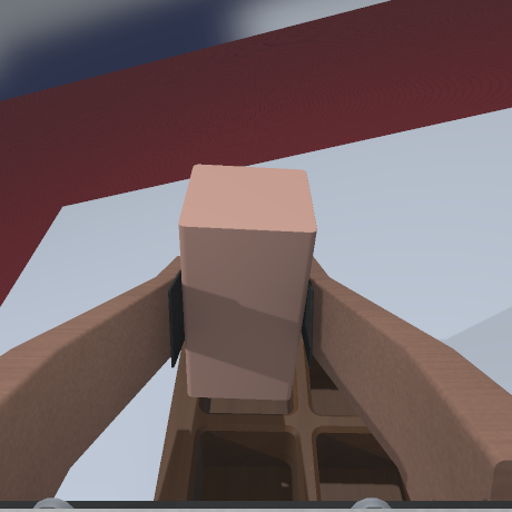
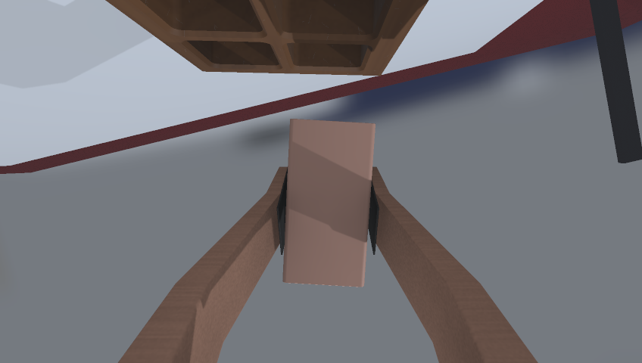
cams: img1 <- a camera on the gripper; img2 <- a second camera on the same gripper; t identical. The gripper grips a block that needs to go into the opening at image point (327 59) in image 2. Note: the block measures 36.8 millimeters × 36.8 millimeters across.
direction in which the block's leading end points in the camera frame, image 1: [-0.06, 0.81, 0.58]
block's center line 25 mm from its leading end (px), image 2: (329, 176)
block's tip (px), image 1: (240, 358)
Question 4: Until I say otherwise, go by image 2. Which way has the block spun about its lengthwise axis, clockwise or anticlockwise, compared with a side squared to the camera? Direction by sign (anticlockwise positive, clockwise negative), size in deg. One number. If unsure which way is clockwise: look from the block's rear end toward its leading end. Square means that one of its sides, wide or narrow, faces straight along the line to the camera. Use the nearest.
0
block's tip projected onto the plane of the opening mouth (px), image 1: (241, 414)
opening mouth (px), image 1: (249, 372)
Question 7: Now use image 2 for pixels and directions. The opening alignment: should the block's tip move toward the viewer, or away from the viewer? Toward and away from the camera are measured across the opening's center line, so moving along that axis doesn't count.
away
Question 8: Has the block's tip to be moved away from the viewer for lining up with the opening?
yes
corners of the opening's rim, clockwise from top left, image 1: (210, 339), (290, 340), (294, 411), (202, 410)
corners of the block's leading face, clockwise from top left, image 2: (289, 118), (376, 123), (365, 129), (297, 126)
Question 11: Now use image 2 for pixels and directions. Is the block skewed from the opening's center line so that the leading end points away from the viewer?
no
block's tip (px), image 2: (332, 124)
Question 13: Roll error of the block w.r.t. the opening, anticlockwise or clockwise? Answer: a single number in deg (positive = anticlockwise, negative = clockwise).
0
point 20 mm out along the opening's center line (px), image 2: (326, 96)
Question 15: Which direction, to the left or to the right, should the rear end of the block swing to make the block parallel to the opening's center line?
right
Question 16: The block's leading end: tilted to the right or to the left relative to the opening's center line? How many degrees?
2 degrees right
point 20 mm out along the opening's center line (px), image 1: (250, 344)
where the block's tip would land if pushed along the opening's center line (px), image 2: (334, 44)
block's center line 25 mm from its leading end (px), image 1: (243, 310)
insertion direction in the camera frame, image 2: [0.02, -1.00, -0.06]
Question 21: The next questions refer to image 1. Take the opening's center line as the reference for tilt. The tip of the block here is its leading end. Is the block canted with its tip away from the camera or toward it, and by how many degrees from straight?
Tip toward the camera, 2°
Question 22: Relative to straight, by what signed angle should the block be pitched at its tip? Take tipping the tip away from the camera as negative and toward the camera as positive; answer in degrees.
-2°
